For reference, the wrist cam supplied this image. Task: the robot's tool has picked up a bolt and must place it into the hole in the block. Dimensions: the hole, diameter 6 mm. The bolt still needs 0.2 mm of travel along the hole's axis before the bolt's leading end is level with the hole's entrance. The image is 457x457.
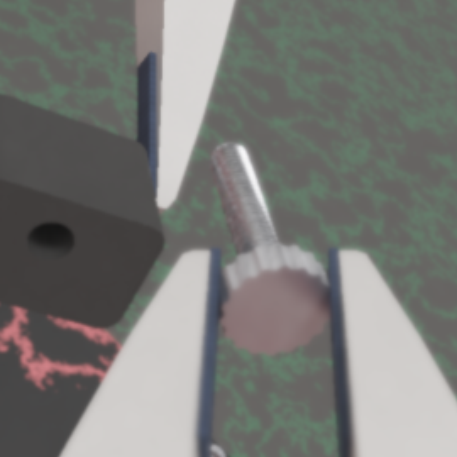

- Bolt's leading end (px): (228, 158)
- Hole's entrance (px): (50, 241)
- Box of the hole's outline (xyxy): [26, 222, 74, 260]
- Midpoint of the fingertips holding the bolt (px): (274, 263)
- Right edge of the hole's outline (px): (74, 236)
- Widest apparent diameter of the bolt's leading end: 39 px
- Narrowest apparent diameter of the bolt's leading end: 32 px
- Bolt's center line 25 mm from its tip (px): (269, 284)
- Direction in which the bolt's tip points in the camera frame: [-0.21, -0.56, 0.80]
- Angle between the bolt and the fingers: 12 degrees
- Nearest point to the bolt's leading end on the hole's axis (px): (50, 242)
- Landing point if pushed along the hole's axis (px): (228, 157)
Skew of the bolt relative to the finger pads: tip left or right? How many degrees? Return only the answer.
Left, 12 degrees
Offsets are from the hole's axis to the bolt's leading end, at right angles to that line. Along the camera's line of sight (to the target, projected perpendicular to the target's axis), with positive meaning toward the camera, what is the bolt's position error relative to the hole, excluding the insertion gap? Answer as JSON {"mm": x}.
{"mm": 8}
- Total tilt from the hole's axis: 0 degrees
